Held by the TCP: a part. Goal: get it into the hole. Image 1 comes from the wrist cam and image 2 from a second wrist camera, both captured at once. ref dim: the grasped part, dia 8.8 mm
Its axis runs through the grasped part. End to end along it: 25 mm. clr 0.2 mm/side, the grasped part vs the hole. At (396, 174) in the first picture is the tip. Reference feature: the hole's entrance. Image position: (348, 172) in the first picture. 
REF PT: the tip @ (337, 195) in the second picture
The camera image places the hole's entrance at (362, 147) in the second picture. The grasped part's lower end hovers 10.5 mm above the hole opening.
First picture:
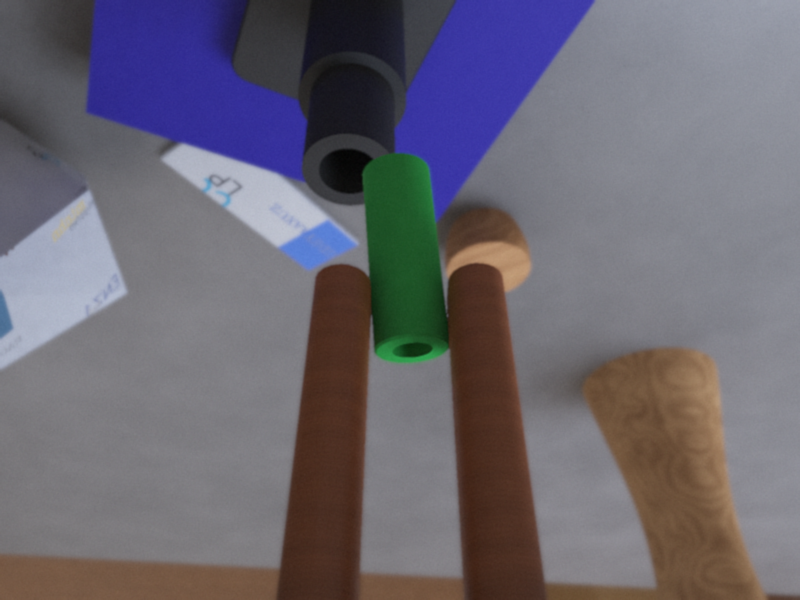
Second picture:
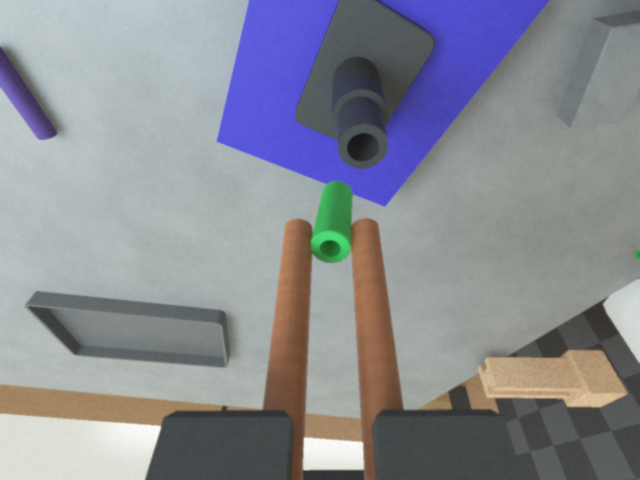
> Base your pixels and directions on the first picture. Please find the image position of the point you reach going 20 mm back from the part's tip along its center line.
(409, 313)

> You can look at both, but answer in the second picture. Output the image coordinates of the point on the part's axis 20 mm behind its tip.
(331, 236)

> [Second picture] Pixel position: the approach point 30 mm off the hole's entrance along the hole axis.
(370, 221)

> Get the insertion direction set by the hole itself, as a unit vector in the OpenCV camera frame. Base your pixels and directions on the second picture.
[0.02, -0.72, 0.69]

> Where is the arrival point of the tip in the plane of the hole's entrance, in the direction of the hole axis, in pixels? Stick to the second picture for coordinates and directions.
(337, 173)

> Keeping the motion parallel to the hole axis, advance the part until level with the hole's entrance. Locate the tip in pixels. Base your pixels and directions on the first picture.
(395, 124)

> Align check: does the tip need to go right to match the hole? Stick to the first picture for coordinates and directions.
no

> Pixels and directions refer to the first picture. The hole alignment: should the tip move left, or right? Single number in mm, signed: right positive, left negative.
-6.6

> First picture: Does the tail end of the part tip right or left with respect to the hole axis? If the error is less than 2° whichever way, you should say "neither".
right

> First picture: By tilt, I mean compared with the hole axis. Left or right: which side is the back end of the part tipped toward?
Right

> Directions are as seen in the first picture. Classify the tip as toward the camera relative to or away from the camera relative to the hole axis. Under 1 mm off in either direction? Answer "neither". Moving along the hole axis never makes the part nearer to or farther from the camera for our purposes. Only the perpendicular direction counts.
toward

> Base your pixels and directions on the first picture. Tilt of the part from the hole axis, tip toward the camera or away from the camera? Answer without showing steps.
toward

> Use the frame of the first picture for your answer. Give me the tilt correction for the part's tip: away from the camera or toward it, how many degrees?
Away from the camera, 11°

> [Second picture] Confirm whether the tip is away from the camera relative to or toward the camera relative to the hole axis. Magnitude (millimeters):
away, 8.1 mm

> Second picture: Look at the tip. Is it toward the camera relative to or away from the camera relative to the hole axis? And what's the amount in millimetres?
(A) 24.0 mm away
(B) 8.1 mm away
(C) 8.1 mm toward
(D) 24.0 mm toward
B
